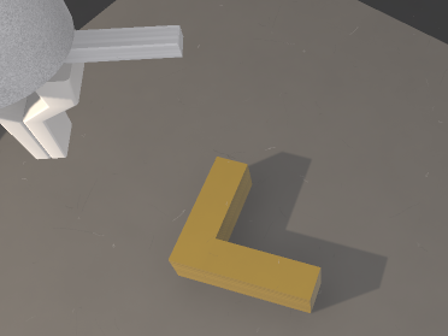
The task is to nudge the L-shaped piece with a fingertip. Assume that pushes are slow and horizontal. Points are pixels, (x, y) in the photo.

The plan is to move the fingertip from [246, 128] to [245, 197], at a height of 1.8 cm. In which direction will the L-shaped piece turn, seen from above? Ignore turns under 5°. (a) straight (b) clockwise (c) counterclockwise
a
